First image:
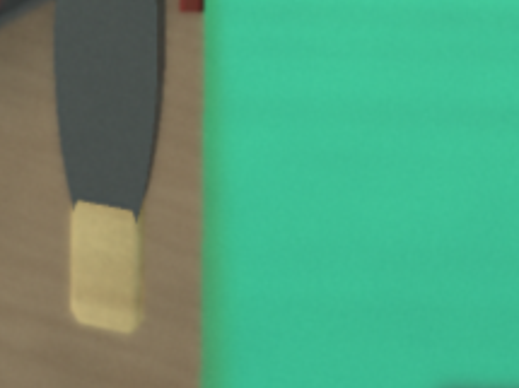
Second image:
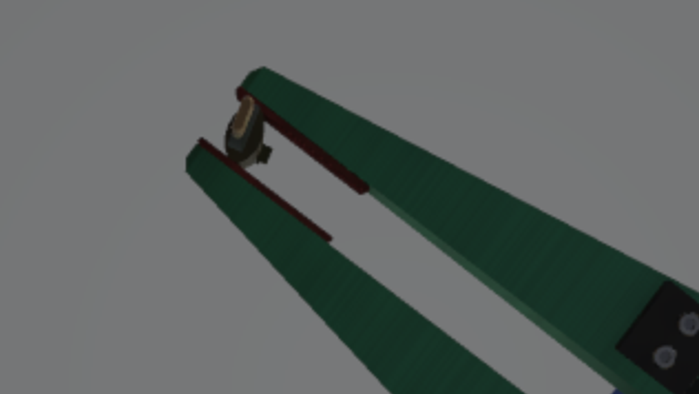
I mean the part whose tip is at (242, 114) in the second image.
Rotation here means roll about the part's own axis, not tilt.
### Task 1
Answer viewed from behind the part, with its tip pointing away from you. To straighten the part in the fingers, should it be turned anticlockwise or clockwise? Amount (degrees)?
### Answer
anticlockwise, 15°
